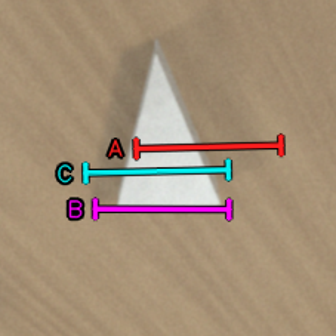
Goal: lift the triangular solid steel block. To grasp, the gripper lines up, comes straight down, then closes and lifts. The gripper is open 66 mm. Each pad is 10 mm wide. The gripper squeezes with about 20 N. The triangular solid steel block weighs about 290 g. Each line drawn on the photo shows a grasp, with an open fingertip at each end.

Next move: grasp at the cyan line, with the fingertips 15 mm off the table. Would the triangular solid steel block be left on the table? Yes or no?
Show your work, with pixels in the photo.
Open fingertips: (85, 173) and (228, 169)
Way in: clear.
The fingers overlap it by 8 mm from their tips.
Width at the pads: 40 mm
Once gripped, the pads press on it about 20° from head-on.
Weight: about 290 g
Center of mass: (164, 152), 7 mm horizontally from the middle of where it's gripped
The pads can hold that.
Answer: No
